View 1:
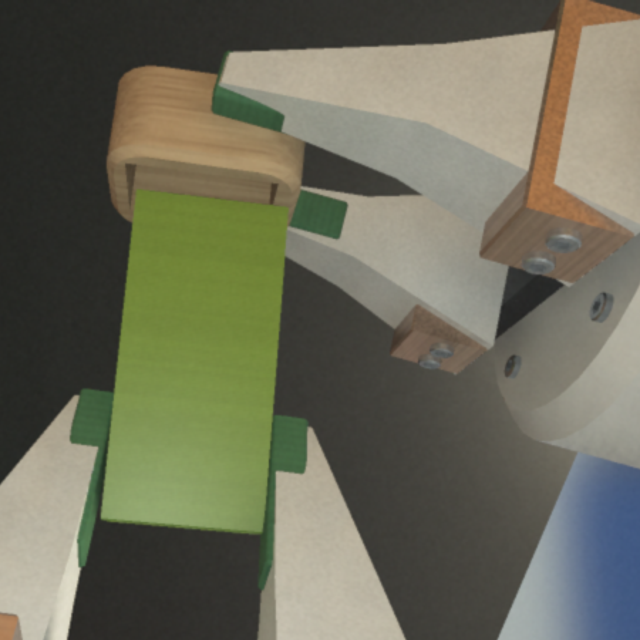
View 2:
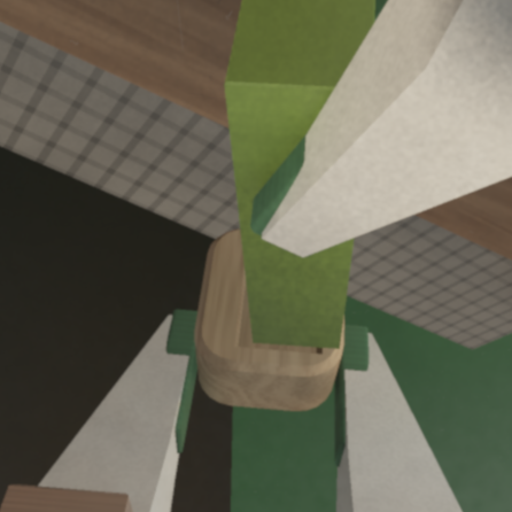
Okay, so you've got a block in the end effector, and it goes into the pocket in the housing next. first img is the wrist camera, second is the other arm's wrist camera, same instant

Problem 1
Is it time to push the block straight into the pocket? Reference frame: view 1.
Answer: No. Swing the block's back end 4° to the near side, pivoting on its tip. Move the block 2 mm left and 3 mm to the far side. Then push it straight in.
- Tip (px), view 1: [210, 216]
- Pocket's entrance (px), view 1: [200, 197]
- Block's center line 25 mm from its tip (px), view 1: [197, 350]
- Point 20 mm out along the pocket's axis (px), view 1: [187, 297]
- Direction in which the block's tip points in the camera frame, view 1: [0.09, -0.99, 0.15]
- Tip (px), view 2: [301, 287]
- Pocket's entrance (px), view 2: [282, 292]
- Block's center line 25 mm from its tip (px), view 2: [303, 197]
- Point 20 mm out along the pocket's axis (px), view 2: [290, 226]
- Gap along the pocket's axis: 5 mm
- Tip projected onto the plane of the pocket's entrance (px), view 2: [298, 303]
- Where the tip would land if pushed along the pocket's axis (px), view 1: [213, 190]
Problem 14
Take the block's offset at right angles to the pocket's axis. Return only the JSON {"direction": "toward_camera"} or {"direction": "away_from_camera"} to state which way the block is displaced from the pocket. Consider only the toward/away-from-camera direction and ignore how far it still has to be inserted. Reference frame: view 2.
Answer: {"direction": "toward_camera"}
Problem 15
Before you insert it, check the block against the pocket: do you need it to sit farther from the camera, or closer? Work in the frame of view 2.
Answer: Farther
